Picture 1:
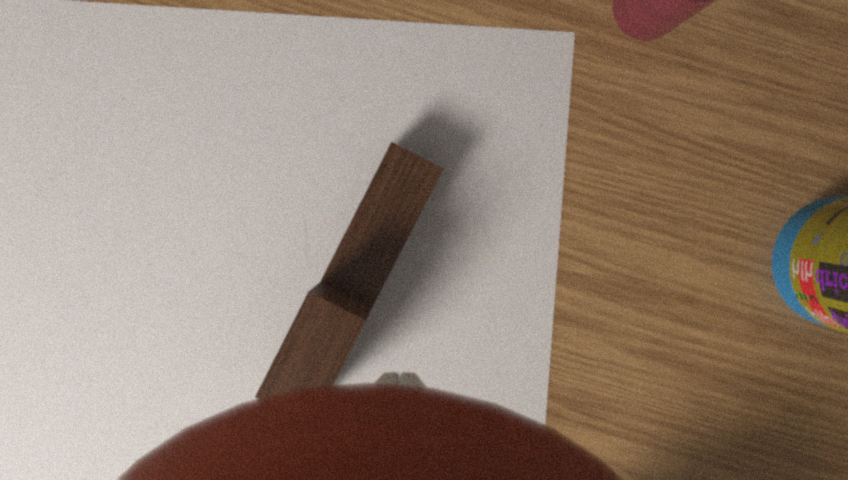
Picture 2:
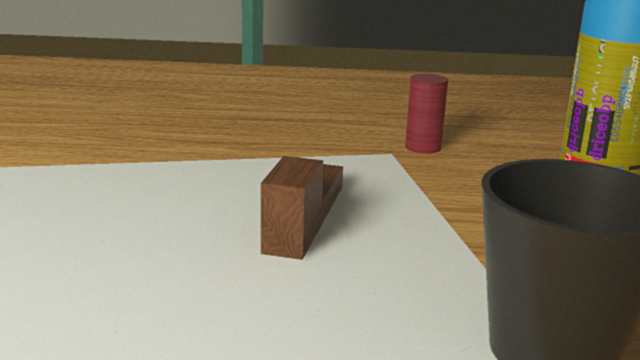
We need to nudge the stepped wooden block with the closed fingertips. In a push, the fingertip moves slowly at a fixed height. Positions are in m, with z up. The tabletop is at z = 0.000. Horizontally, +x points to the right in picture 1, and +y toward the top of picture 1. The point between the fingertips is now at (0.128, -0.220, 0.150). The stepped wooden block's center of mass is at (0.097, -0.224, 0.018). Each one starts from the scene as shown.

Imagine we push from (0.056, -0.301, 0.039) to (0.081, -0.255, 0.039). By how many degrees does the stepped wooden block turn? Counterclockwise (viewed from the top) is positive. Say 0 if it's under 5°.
0

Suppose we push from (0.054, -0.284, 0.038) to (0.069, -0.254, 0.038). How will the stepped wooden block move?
It slides along with almost no turn.

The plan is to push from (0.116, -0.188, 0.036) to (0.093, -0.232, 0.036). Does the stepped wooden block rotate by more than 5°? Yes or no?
No

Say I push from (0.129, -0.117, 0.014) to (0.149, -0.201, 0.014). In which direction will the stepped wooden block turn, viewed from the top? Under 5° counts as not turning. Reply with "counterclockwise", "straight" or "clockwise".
clockwise

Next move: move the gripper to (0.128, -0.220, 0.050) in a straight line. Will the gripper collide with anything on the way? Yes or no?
No

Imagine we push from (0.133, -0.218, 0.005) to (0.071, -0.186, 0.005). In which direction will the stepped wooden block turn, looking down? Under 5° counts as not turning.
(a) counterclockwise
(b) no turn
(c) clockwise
a

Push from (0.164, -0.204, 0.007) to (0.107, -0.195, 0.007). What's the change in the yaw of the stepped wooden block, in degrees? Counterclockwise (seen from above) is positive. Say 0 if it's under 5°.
22

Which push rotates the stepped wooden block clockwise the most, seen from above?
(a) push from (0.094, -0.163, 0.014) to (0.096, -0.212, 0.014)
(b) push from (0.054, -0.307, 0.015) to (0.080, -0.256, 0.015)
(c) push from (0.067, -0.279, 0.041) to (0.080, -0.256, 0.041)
(a)

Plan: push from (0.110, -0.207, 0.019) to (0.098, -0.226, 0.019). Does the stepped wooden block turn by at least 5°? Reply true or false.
false

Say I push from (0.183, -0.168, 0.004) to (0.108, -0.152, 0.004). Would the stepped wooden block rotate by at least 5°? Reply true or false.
true

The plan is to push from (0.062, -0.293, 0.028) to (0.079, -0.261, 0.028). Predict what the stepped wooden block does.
It slides along with almost no turn.
